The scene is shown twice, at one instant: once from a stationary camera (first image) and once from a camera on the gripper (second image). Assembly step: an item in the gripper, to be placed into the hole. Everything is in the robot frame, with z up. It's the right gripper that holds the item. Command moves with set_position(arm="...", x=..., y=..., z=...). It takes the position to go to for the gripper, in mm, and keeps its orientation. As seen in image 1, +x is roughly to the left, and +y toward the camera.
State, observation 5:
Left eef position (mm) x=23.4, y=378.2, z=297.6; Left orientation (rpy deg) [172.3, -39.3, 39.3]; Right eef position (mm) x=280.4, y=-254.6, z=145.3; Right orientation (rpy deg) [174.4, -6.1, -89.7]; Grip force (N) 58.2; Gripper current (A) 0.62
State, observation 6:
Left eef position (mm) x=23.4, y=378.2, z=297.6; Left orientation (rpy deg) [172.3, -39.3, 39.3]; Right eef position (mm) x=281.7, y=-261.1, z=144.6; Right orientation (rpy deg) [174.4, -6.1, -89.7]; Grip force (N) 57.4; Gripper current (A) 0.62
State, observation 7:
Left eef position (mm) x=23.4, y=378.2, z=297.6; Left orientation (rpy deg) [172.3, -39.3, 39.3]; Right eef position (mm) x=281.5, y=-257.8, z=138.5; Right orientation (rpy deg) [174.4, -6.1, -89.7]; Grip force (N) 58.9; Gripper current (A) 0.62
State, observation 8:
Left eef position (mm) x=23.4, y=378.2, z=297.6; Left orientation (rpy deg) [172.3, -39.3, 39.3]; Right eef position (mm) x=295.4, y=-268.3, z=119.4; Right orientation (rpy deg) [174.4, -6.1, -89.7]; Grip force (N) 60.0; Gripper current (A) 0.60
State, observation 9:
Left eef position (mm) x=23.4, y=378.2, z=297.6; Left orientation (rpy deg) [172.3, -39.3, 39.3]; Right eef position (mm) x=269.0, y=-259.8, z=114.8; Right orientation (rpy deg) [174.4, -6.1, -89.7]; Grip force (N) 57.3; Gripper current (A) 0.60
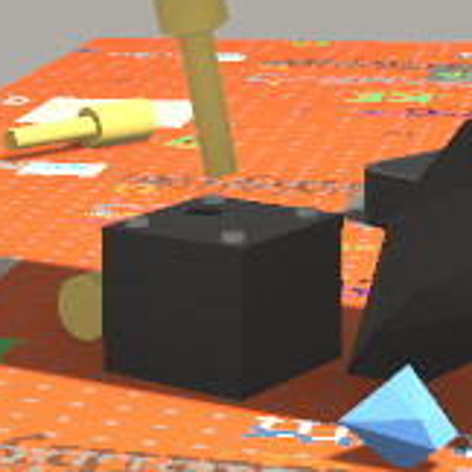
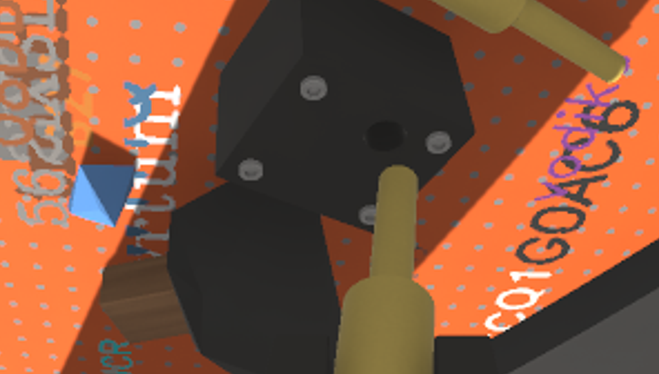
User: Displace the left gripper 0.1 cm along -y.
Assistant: set_position(arm="left", x=23.4, y=377.2, z=297.6)
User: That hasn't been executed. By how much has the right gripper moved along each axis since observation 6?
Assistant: x=-12.7, y=1.3, z=-29.8
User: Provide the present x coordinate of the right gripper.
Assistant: 269.0 mm
